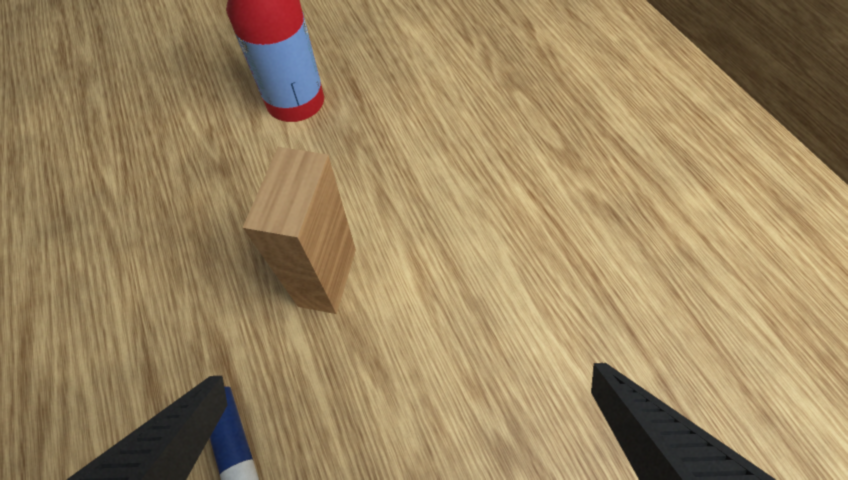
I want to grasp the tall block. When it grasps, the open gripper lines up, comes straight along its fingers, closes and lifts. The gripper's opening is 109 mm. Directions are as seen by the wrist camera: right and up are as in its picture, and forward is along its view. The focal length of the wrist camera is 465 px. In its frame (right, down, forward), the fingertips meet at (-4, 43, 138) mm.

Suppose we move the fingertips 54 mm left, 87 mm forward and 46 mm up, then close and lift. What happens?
It's held firmly, and lifts cleanly.

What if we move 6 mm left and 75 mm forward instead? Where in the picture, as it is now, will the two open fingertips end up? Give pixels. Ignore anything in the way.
(282, 337) and (520, 329)

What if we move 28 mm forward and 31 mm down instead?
(259, 450) and (563, 439)

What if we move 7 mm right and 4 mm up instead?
(249, 377) and (616, 365)

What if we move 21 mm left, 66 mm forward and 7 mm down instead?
(242, 358) and (491, 350)

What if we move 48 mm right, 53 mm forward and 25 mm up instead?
(396, 286) and (660, 278)

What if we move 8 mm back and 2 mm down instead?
(212, 408) and (602, 394)

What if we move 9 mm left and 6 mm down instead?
(194, 410) and (561, 398)

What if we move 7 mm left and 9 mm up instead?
(202, 358) and (570, 346)
